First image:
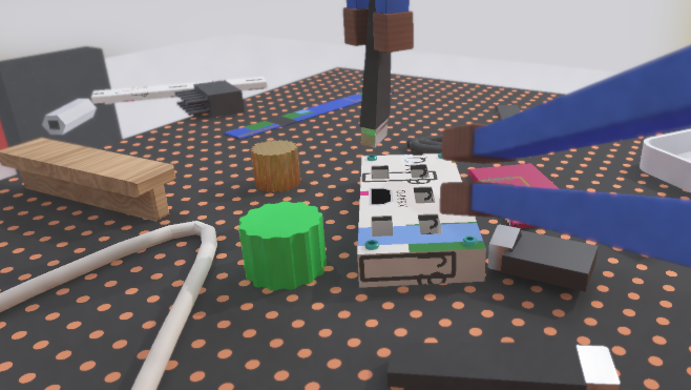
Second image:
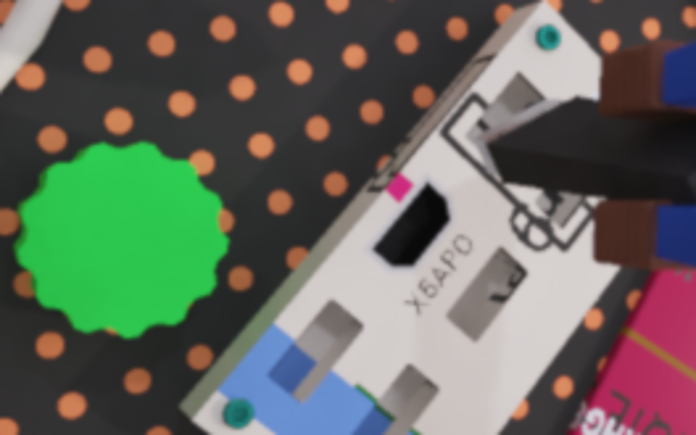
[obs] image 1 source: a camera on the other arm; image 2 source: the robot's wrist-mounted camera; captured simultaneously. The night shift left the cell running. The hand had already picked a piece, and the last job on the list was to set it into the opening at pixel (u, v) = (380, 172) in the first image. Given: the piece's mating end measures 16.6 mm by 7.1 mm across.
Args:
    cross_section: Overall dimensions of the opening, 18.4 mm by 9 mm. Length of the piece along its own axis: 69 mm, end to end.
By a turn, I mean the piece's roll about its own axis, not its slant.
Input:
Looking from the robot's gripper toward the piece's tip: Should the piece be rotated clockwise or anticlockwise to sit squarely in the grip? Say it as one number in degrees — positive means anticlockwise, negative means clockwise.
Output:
-30.8
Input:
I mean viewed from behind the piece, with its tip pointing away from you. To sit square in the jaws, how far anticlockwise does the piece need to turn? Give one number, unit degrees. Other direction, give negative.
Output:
-30.8
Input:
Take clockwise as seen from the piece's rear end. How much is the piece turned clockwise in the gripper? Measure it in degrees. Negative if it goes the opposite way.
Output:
-30.8
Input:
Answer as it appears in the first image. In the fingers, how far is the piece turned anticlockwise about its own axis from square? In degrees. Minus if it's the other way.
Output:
30.8
